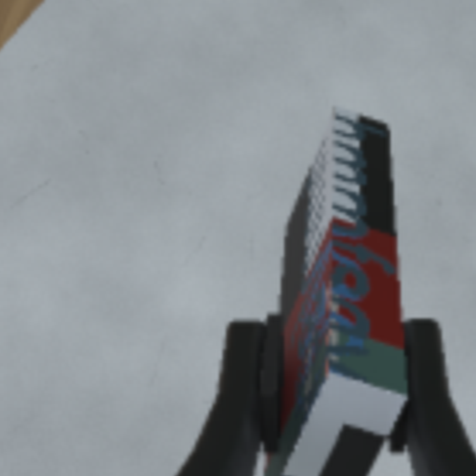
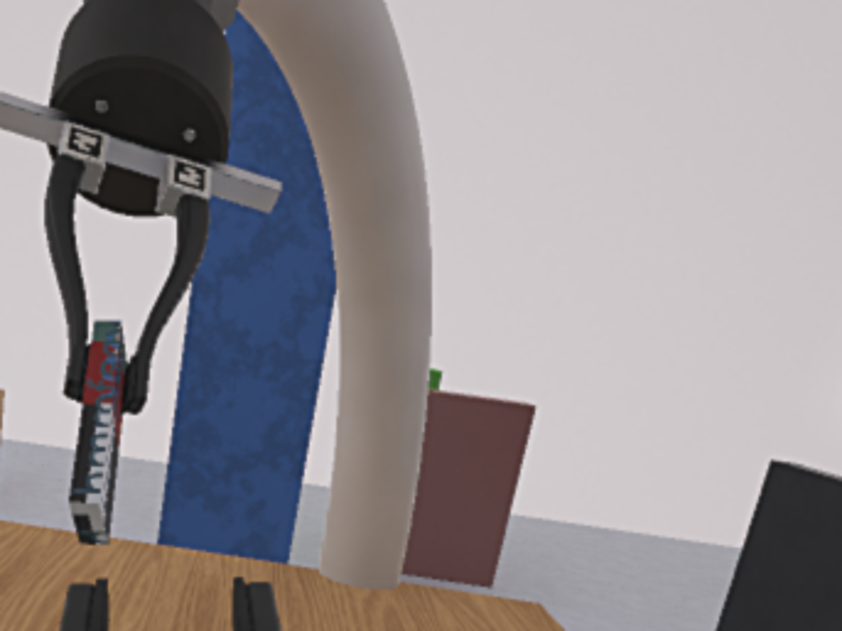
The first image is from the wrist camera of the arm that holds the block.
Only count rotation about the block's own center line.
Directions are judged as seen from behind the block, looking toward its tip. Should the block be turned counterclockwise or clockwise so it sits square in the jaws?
counterclockwise

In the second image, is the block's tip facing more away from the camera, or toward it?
toward
